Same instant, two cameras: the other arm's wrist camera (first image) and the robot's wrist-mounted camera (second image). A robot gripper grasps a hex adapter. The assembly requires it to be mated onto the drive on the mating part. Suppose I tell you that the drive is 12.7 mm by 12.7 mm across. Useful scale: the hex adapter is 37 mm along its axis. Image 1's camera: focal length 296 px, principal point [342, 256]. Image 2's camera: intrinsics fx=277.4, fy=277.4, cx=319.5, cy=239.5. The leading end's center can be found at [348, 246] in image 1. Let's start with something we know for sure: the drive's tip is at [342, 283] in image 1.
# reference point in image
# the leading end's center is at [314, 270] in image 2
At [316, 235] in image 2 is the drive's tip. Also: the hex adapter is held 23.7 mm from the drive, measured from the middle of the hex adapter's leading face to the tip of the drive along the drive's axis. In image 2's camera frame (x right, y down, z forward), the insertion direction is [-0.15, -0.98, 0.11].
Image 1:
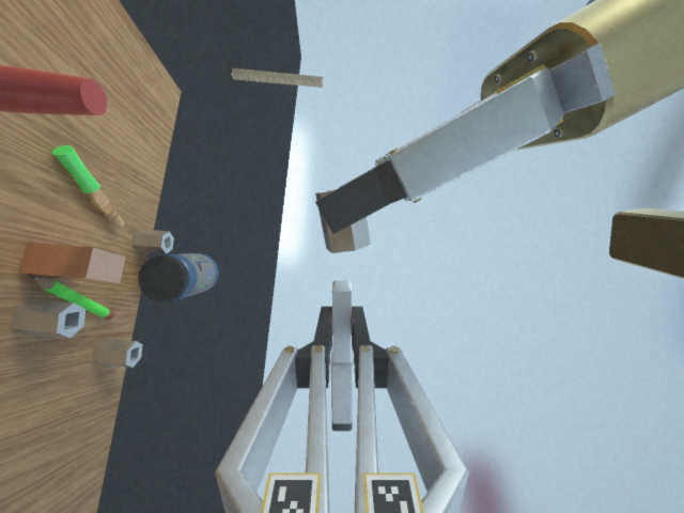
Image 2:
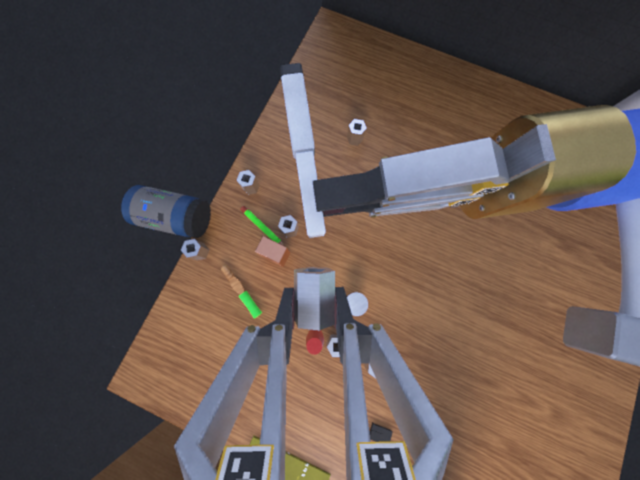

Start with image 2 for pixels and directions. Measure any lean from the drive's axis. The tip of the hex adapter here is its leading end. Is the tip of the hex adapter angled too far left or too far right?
Too far right

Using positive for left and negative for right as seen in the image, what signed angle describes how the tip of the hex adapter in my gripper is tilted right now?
-8°

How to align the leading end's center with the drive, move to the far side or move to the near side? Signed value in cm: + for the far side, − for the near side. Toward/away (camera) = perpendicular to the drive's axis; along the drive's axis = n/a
0.39

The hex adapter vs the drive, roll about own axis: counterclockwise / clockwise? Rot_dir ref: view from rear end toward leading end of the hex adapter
counterclockwise

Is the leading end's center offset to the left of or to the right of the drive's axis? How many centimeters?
left, 0.56 cm

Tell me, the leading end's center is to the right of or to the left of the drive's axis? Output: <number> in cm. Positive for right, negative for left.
-0.56

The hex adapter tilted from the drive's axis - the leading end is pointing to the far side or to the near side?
near side

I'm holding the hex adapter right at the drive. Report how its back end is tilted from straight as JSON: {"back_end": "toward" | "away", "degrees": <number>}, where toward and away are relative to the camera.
{"back_end": "away", "degrees": 10}

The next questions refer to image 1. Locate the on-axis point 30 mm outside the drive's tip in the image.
[342, 240]

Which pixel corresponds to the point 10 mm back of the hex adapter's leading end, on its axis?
[345, 231]

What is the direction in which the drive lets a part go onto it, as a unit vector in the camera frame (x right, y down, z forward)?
[0.00, 0.92, 0.39]

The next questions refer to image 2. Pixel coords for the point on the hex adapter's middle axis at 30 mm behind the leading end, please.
[314, 313]

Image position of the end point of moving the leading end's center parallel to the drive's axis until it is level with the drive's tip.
[308, 236]

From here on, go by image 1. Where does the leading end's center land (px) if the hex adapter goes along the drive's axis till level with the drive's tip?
[347, 279]

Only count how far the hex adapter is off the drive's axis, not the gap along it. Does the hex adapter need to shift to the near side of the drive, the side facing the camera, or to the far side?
near

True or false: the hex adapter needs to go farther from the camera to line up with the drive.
False

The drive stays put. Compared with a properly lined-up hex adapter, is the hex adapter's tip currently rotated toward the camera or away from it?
The tip is rotated 8° toward the camera.
